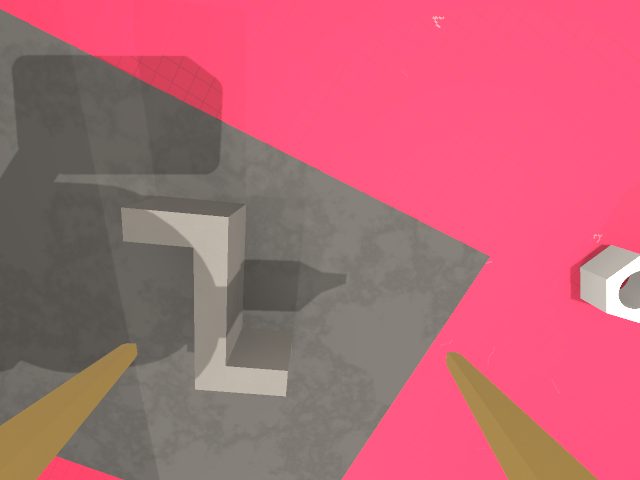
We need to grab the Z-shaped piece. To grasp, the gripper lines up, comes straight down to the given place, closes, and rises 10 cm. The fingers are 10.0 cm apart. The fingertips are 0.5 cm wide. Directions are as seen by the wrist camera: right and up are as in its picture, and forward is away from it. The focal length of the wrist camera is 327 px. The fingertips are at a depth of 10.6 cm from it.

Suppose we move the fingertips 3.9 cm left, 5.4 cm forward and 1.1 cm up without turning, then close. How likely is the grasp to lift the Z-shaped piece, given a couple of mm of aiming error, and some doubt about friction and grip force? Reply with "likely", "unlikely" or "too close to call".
likely

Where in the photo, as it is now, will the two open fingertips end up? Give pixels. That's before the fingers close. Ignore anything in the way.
(119, 289) and (325, 295)

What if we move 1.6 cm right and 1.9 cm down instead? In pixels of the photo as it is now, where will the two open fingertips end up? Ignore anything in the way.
(187, 409) and (496, 416)
